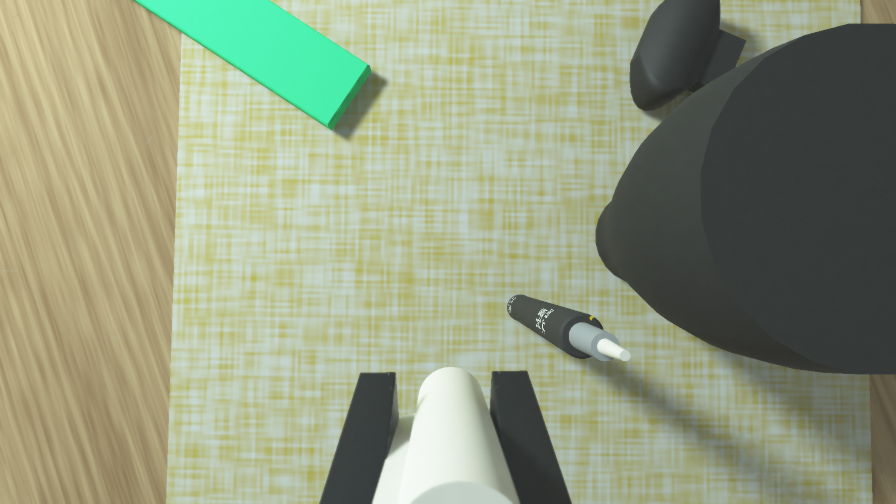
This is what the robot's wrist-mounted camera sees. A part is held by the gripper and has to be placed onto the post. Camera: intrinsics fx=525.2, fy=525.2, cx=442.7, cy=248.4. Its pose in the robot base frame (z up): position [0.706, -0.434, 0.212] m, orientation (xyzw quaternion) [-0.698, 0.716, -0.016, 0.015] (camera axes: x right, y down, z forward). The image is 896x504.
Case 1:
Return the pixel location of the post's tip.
(624, 355)

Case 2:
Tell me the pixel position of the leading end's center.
(450, 399)

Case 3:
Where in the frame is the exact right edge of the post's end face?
(630, 355)

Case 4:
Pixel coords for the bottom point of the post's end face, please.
(625, 361)

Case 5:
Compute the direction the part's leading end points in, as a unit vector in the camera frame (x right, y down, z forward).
[0.00, 0.04, 1.00]

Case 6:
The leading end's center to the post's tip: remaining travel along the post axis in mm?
2 mm

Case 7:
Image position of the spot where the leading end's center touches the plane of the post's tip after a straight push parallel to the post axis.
(450, 396)

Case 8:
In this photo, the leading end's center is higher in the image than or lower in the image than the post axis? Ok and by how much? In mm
7 mm lower

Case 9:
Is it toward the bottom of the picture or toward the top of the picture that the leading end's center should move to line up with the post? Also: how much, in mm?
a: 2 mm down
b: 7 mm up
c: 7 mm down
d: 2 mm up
b

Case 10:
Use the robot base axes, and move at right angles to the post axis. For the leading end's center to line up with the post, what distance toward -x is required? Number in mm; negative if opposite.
-6

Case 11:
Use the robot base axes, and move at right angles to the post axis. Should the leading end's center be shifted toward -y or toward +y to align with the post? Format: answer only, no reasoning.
-y

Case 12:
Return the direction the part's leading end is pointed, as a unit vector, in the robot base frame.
[0.00, 0.00, -1.00]

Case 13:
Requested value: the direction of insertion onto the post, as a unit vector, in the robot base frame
[0.00, 0.00, -1.00]

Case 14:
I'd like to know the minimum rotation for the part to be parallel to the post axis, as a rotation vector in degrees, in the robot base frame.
[0, 0, 0]
